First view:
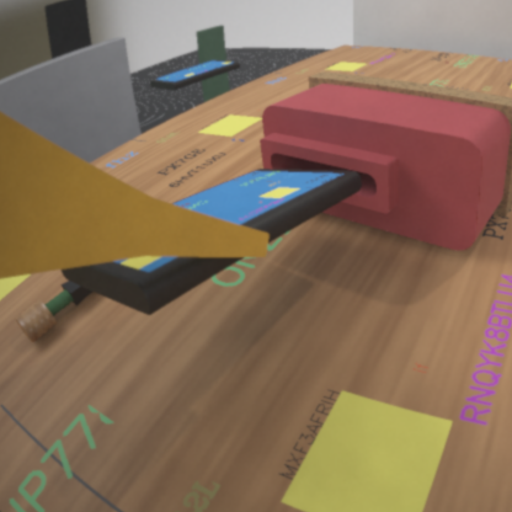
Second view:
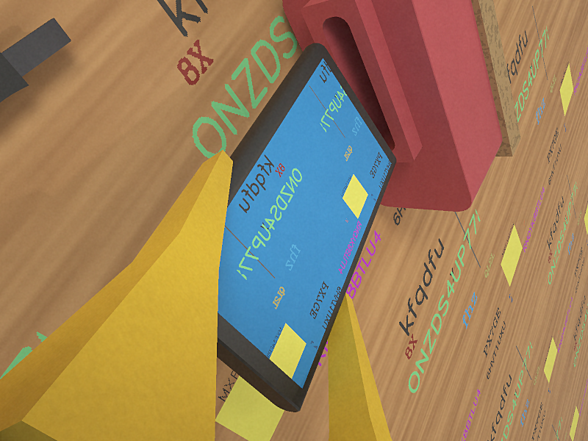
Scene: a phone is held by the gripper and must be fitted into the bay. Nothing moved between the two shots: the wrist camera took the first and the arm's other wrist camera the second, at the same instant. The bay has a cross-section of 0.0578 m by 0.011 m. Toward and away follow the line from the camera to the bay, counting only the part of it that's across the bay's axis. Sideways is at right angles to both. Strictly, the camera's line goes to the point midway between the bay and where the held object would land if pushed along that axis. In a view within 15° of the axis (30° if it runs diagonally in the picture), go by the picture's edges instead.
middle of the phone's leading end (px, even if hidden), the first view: [304, 179]
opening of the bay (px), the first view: [319, 173]
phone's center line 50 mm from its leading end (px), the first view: [217, 219]
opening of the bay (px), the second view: [361, 90]
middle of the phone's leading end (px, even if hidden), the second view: [353, 109]
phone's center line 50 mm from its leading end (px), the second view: [301, 209]
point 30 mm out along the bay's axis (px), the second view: [321, 141]
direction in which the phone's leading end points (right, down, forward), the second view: [0.38, -0.73, 0.57]
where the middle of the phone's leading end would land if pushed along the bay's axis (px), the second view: [367, 91]
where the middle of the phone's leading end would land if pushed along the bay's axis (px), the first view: [320, 169]
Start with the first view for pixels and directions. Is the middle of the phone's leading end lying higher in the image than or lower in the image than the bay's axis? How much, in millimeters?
higher, 1.5 mm
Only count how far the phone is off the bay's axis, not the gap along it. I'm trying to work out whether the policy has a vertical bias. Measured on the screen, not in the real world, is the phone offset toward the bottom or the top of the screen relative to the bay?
Top
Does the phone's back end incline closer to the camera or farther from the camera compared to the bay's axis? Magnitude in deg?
closer, 7 degrees
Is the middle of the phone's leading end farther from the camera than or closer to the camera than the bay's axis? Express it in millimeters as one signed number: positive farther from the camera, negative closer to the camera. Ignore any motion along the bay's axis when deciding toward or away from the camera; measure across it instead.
-2.0
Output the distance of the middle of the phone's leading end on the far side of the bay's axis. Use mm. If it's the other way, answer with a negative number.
-2.0
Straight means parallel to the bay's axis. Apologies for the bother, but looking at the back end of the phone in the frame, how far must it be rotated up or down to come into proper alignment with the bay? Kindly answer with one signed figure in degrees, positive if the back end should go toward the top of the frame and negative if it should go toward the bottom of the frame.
-6°
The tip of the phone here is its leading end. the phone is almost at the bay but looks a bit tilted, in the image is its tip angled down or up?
its tip is angled down.
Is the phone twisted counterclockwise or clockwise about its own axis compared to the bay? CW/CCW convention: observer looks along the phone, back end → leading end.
counterclockwise
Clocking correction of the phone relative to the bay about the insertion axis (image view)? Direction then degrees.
CW 9 deg
